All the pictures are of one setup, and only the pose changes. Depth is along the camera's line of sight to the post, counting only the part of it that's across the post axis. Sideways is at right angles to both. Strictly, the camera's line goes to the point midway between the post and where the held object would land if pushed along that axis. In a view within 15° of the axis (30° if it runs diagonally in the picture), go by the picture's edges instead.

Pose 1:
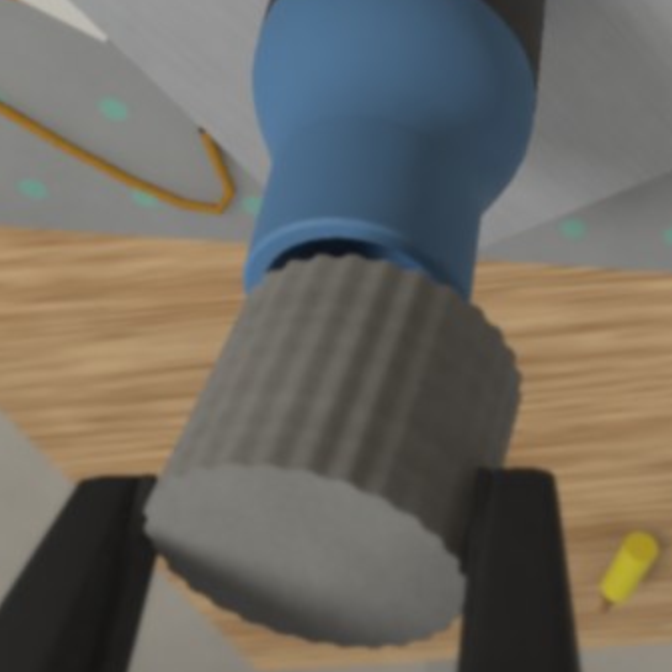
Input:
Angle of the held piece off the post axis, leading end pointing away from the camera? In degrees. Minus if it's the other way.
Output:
1
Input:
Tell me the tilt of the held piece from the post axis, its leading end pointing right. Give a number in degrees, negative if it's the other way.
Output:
8
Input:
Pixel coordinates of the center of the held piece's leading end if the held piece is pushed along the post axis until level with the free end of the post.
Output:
(397, 283)

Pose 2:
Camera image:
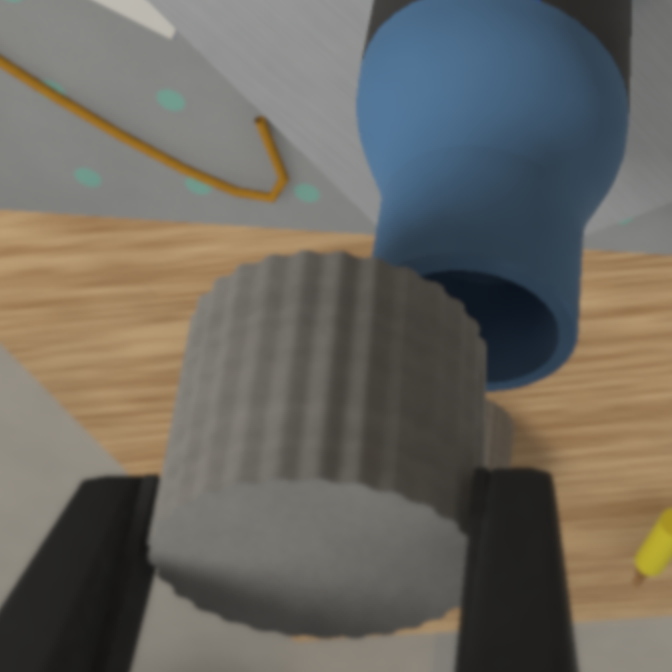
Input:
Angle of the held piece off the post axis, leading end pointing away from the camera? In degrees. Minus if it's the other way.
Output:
2
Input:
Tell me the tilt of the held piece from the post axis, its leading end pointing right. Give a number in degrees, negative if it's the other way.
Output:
-3
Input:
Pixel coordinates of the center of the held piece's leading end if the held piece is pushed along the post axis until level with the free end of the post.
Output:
(356, 271)

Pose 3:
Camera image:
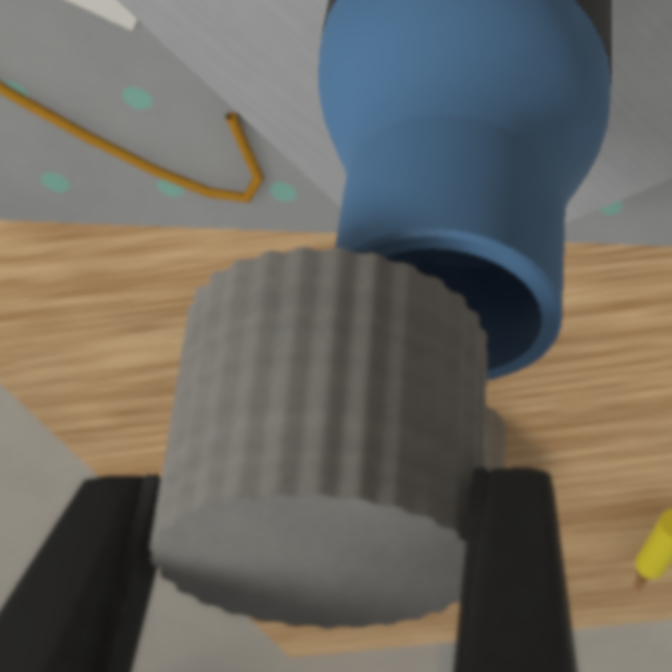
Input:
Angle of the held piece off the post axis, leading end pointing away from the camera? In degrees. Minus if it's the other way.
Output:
-3
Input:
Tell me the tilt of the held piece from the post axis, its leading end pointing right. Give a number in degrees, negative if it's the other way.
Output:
-3
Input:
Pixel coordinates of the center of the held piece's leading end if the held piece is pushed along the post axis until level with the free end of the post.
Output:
(347, 302)

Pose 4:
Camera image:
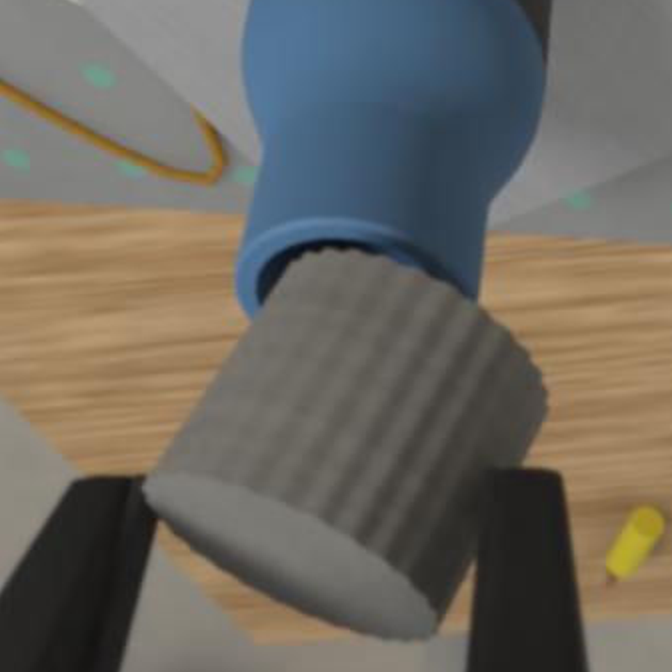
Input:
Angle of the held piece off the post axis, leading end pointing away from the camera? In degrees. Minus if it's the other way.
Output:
-9
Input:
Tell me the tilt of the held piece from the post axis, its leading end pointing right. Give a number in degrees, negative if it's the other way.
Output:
19
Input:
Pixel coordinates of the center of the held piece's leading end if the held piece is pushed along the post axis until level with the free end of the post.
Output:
(422, 311)

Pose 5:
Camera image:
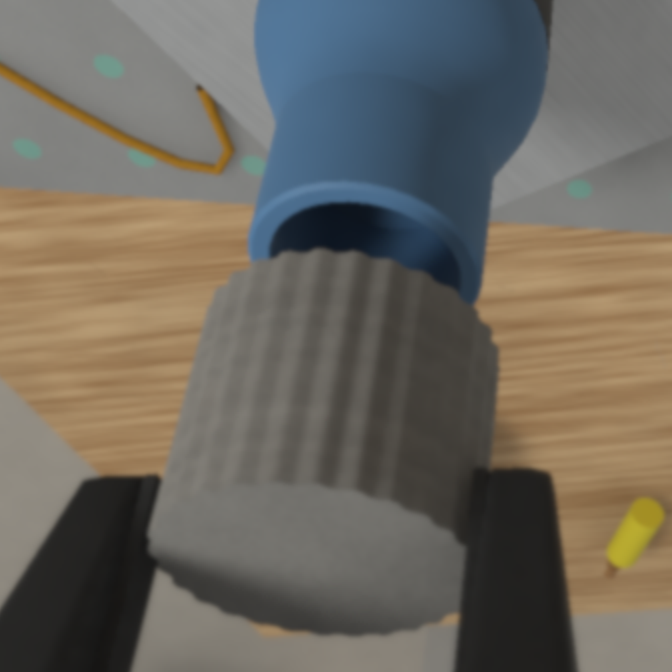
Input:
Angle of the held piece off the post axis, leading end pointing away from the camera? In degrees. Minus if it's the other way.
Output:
0
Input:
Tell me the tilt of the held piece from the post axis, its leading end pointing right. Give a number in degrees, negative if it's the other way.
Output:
0
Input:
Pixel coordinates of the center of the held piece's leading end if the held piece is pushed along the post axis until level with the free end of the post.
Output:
(370, 272)

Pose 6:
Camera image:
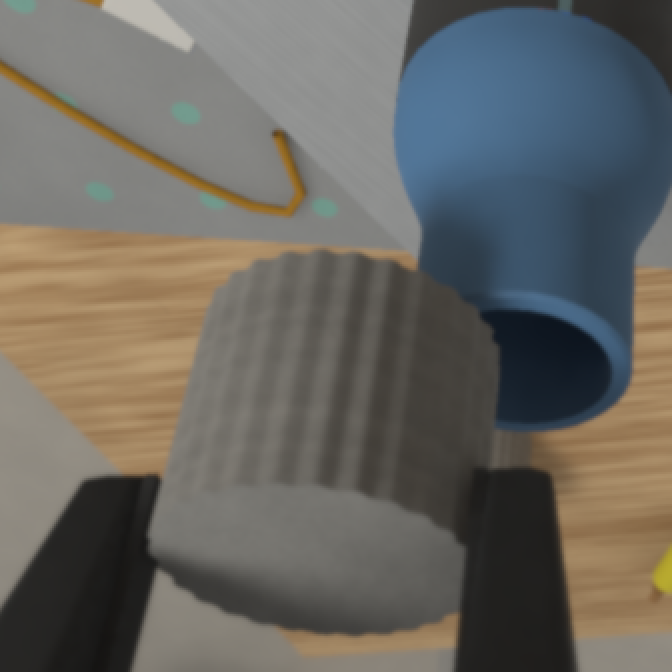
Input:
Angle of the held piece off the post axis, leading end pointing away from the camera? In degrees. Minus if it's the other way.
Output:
0
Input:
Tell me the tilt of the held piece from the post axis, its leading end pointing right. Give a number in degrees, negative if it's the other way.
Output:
0
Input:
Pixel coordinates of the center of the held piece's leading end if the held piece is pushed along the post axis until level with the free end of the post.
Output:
(359, 333)

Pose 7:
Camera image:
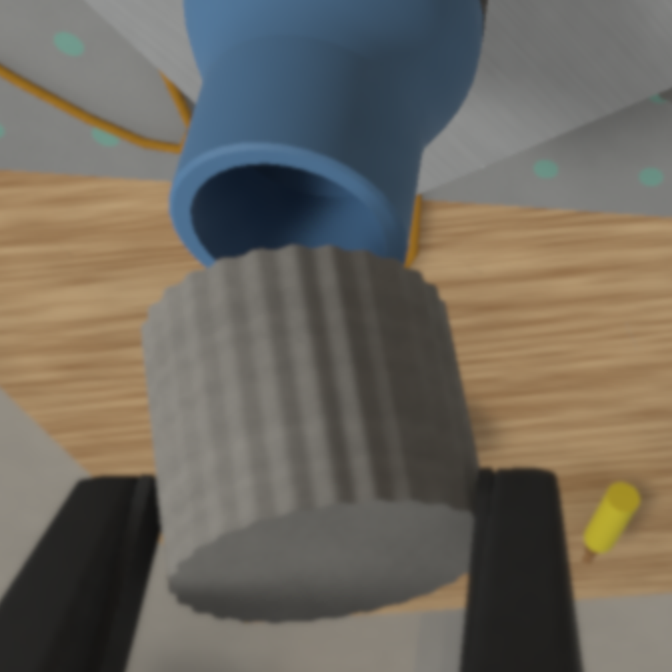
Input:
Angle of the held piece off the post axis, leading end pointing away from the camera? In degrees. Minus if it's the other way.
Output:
-4
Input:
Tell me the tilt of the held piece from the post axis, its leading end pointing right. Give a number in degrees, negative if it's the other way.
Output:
-17
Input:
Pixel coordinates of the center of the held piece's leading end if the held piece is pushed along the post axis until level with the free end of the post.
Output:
(321, 229)

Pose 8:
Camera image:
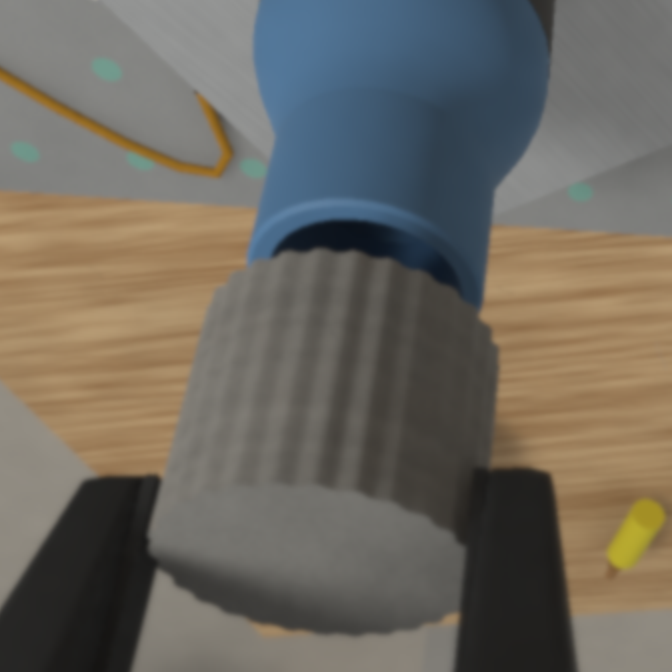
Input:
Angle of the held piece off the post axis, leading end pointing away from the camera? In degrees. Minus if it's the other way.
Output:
0
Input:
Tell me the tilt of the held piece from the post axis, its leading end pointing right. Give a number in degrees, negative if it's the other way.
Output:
0
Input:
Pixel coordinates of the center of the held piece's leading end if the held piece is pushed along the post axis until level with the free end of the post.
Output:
(367, 287)
